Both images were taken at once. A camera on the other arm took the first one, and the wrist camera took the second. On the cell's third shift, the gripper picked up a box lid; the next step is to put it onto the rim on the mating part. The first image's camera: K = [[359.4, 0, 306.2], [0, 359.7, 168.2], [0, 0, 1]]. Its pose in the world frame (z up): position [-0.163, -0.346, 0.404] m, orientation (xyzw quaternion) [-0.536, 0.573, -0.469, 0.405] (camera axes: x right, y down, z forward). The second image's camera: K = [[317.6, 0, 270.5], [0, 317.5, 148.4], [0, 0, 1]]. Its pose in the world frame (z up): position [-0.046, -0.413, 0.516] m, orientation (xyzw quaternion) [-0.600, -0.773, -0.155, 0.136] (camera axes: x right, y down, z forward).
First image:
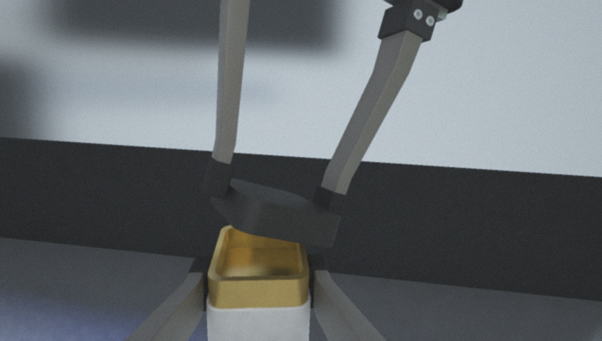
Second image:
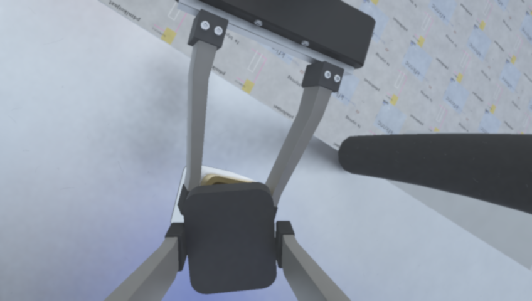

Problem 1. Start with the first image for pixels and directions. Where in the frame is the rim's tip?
[260, 248]
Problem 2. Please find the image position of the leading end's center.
[267, 222]
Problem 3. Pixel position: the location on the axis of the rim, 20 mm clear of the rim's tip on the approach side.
[260, 210]
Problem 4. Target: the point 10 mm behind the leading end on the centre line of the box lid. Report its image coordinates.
[272, 202]
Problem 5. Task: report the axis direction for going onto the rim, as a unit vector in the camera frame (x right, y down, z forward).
[-0.04, 0.96, 0.27]
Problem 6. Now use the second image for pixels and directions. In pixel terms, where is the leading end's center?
[232, 231]
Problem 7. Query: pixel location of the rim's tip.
[231, 223]
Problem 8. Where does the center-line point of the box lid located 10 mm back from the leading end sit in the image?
[231, 239]
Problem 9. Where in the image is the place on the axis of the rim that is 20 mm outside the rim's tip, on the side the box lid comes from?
[241, 232]
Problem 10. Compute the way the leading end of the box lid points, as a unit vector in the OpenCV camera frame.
[-0.10, -0.19, 0.98]
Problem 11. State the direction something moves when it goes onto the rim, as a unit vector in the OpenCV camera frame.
[-0.41, -0.04, 0.91]
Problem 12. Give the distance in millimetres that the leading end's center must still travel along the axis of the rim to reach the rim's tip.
13.1 mm
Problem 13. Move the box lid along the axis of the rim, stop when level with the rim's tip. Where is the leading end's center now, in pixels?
[226, 226]
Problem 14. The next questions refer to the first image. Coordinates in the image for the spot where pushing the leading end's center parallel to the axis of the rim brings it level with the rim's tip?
[267, 246]
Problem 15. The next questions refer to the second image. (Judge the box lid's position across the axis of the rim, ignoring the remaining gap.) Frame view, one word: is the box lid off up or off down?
down
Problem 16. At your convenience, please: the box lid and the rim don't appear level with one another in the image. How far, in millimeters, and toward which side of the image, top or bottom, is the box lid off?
Toward the bottom, 1.4 mm
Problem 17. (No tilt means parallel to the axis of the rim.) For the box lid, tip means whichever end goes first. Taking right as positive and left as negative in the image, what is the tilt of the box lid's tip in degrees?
18°
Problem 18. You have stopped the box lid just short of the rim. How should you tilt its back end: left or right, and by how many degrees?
Right, 18°
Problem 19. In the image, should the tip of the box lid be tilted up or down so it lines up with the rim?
down
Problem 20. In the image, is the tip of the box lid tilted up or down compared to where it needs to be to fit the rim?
up
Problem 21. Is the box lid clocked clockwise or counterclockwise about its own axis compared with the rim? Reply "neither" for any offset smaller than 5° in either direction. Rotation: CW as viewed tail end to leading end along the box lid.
Counterclockwise
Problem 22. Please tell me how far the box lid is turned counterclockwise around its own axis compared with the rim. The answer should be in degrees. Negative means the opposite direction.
19
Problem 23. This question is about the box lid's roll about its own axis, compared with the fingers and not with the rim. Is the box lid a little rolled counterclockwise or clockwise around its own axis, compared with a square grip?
Counterclockwise
